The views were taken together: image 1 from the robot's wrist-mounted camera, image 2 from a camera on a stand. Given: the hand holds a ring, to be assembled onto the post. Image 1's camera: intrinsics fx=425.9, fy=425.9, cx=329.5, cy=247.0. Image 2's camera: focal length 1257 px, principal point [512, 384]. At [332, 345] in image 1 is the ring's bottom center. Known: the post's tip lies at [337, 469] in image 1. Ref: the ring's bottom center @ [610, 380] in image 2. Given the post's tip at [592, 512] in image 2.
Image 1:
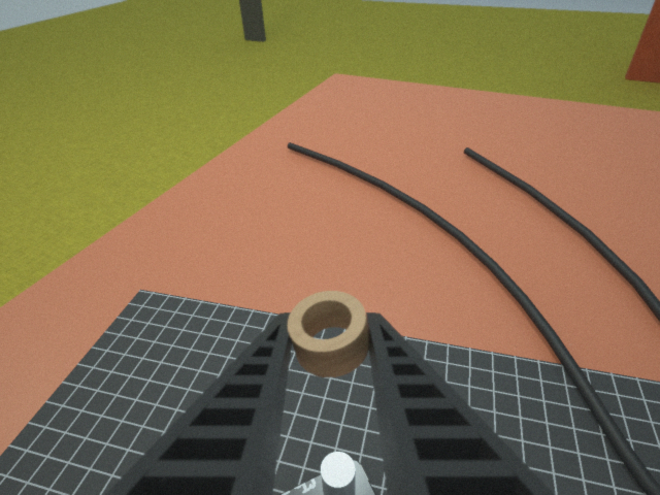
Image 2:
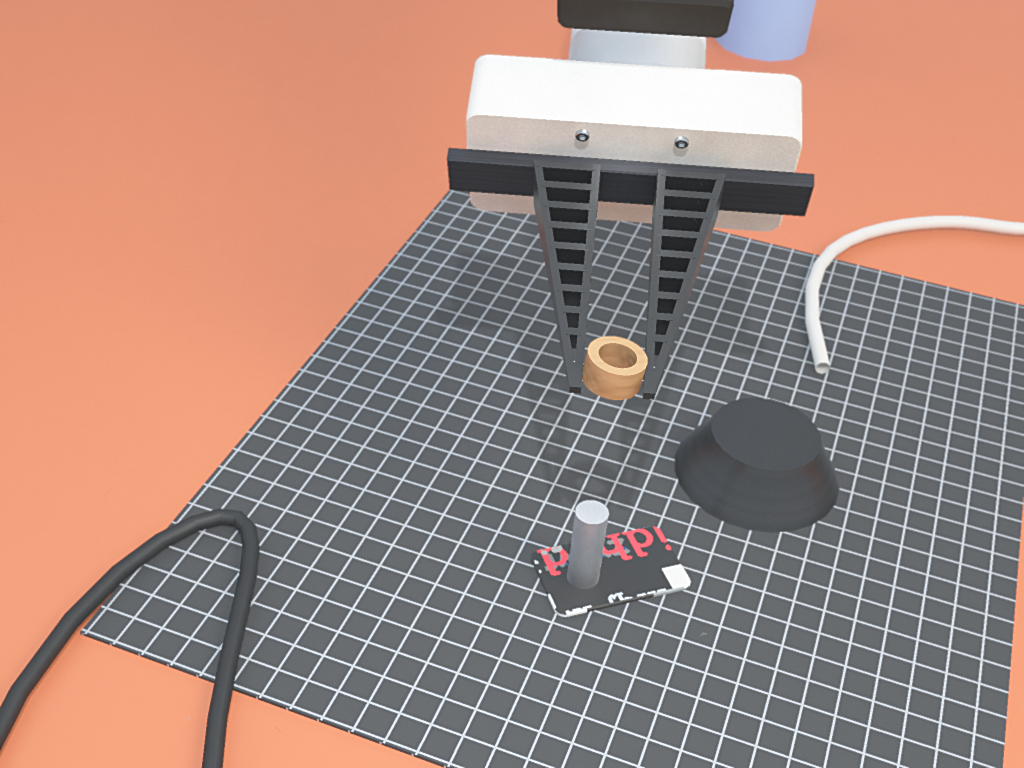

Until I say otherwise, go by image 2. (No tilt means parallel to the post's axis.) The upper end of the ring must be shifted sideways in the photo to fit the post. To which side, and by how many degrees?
Left, 6°
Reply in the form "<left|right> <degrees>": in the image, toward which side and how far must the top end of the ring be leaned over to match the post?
left 6
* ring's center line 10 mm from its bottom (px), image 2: [617, 357]
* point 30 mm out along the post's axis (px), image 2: [600, 450]
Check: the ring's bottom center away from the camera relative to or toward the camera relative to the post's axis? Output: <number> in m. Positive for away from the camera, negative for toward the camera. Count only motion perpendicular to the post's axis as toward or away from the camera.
-0.0038
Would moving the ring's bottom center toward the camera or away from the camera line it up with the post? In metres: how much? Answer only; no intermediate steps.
away, 0.0038 m
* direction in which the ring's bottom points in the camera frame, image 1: [0.14, 0.77, 0.62]
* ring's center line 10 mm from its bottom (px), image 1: [326, 320]
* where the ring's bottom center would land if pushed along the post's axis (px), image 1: [338, 458]
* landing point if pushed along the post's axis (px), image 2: [590, 519]
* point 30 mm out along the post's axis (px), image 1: [335, 425]
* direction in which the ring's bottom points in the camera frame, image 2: [-0.17, 0.75, 0.64]
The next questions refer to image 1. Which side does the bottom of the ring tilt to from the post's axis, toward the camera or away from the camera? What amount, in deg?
0°
